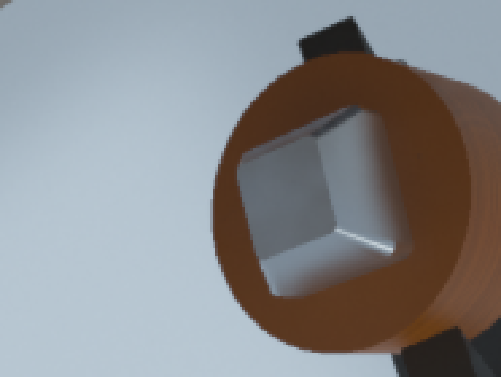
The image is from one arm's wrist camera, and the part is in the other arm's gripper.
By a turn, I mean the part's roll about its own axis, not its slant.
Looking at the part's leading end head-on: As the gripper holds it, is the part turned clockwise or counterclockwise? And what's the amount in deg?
clockwise, 8°
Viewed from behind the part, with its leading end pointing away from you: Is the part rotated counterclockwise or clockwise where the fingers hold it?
counterclockwise
